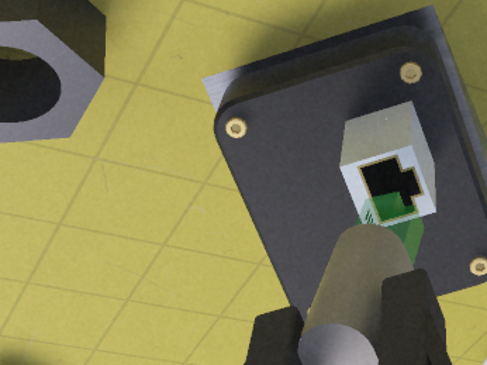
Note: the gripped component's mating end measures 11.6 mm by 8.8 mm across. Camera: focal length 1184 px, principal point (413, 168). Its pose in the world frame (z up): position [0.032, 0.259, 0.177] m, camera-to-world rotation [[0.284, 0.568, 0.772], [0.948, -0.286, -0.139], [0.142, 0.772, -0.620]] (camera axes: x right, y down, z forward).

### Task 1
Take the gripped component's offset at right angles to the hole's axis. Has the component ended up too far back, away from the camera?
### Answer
Yes
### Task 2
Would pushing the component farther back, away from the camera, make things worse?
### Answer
Yes
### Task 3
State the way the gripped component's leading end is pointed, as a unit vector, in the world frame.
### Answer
[0.44, 0.17, -0.88]
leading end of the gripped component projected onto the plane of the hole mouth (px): (392, 206)
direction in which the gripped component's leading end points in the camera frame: [0.16, -0.48, 0.86]
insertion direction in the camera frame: [0.00, -0.44, 0.90]
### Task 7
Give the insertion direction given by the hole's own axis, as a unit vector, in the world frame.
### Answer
[0.45, 0.00, -0.89]
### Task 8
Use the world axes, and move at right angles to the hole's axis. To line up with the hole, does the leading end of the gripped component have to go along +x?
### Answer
no
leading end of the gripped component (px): (392, 220)
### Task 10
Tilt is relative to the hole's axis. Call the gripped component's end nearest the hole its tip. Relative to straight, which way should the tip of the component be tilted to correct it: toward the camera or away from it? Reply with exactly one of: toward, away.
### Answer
away
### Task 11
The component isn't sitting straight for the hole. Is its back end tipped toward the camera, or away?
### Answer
Away
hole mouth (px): (388, 189)
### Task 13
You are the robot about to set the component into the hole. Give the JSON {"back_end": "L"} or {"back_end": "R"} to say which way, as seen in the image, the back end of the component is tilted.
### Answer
{"back_end": "L"}
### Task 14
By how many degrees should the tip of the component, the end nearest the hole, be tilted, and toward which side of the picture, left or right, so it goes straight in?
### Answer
9° to the left
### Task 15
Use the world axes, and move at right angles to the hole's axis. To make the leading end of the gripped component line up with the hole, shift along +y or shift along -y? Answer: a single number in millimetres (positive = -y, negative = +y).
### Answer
-0.3
